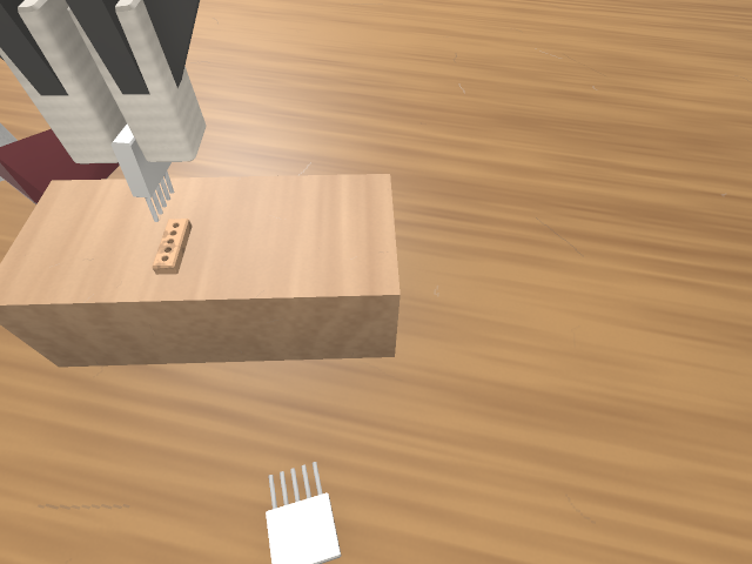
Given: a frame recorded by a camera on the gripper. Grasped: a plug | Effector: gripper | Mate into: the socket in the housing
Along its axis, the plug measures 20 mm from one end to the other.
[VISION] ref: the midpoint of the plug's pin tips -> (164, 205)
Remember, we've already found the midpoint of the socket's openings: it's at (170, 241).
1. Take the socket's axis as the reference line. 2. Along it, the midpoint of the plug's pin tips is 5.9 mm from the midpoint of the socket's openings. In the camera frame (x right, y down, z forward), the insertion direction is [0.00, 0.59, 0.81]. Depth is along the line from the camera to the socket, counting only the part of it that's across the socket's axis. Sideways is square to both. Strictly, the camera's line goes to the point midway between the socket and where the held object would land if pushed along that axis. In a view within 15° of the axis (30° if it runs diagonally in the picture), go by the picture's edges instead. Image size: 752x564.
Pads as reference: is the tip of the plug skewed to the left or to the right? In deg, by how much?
Left, 4°

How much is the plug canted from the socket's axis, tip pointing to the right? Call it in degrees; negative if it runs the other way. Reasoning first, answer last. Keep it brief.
Tip at (164, 205)
10 mm back along its center line: (150, 168)
If it were straight, that would be at (145, 170)
The difference has a component of 5.7 px to the right
At about 5.11 px/mm, that's 5.7 / 5.11 = 1.1 mm
Its top leans asin(1.1 / 10) = 6° that way, so its tip points to the left
Answer: -6

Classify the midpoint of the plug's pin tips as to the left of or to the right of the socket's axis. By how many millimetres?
Right, 2.6 mm

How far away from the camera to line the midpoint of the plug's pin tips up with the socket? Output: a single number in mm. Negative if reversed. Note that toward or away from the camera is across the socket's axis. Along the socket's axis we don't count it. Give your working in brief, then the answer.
Tip at (164, 205), socket at (170, 241)
Gap along the axis ≈ 5.9 mm
Pushed straight in, it lands at (174, 224)
Its miss has a component of 14.3 px further from the camera
Scale that way ≈ 2.98 px/mm
Offset = 14.3 / 2.98 = 4.8 mm
Answer: -4.8

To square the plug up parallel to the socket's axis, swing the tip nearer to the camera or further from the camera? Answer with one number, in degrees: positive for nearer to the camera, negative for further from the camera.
-2
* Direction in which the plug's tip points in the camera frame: [-0.08, 0.66, 0.75]
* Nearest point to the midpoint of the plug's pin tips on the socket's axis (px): (160, 223)
